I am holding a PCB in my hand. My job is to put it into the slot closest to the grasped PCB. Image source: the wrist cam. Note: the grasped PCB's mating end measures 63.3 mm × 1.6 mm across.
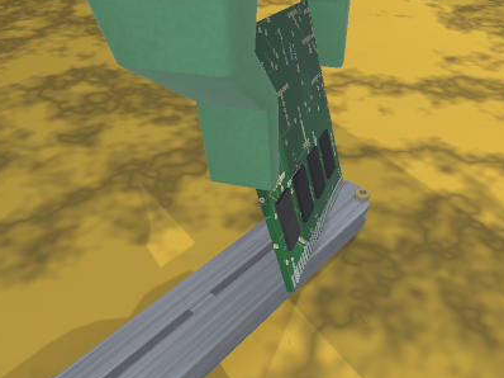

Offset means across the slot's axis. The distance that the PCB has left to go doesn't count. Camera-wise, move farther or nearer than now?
Farther

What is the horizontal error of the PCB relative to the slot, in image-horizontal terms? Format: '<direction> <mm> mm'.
right 13 mm

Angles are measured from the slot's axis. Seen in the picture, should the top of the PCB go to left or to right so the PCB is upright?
right

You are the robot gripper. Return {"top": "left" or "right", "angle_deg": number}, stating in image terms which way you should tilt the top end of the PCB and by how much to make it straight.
{"top": "right", "angle_deg": 17}

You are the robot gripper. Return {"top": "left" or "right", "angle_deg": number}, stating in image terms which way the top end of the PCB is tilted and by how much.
{"top": "left", "angle_deg": 17}

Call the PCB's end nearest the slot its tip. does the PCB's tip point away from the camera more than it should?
no

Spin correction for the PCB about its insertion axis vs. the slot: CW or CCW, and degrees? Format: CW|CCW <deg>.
CW 21

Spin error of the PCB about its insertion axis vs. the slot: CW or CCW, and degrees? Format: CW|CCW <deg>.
CCW 21

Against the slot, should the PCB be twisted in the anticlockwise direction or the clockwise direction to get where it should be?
clockwise
